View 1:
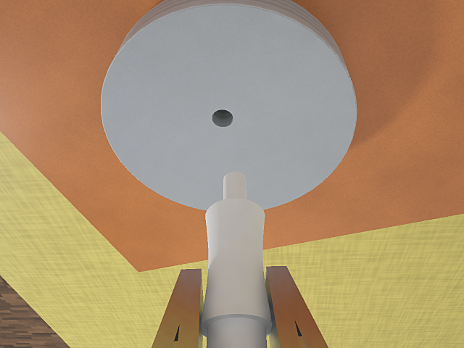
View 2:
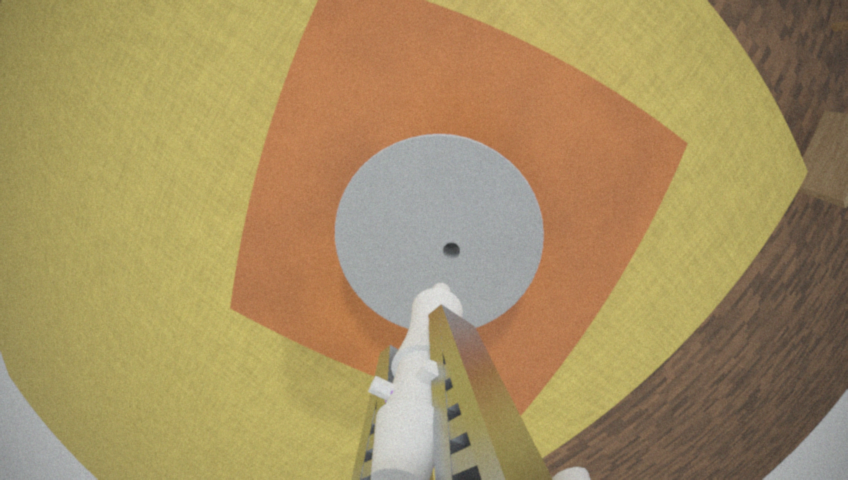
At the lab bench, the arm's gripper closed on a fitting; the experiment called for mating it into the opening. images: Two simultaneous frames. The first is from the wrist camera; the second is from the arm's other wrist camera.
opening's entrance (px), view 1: (222, 118)
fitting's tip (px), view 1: (234, 178)
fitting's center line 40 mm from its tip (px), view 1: (236, 331)
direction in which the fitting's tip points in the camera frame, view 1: [0.00, -0.73, 0.69]
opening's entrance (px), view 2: (451, 250)
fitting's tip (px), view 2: (441, 291)
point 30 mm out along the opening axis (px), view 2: (450, 284)
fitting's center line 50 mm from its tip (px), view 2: (416, 404)
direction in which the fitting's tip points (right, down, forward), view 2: [0.14, -0.31, 0.94]
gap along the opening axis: 27.4 mm
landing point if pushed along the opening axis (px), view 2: (443, 259)
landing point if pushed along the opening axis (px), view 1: (237, 117)
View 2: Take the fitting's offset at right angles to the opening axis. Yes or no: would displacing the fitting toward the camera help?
Yes
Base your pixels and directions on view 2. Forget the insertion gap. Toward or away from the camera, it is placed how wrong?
Too far away from the camera
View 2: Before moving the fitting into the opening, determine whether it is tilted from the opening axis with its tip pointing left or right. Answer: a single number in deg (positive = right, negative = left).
3
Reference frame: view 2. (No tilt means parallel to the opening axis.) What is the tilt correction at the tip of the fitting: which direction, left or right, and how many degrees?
Left, 3°
